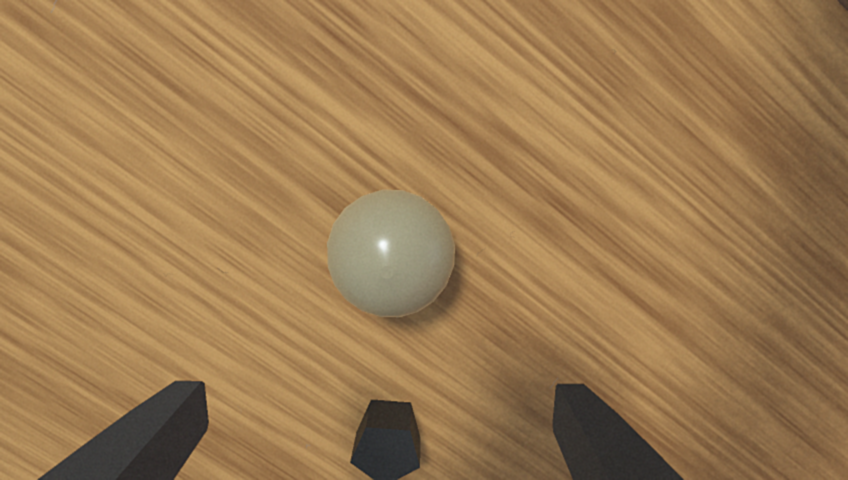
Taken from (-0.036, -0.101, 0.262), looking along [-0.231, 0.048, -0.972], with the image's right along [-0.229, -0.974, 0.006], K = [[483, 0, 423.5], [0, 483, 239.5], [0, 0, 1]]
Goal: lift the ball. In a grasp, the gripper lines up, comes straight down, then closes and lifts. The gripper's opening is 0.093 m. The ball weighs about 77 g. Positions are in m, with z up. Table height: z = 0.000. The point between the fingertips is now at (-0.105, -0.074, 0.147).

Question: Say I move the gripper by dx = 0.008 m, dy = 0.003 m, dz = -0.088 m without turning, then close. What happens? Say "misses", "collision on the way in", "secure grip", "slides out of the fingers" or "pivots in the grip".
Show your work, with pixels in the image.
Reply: Open fingertips: (281, 276) and (491, 278)
Their height above the table: 0.058 m
Way in: clear.
The fingers overlap it by 0.005 m from their tips.
They meet a corner or a slope.
That's too steep for friction to hold.
Answer: slides out of the fingers

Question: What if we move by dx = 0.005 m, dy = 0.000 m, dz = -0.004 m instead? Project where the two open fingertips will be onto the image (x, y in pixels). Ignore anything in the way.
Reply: (206, 379) and (547, 381)

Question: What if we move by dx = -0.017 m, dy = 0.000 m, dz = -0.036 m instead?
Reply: (267, 387) and (534, 389)
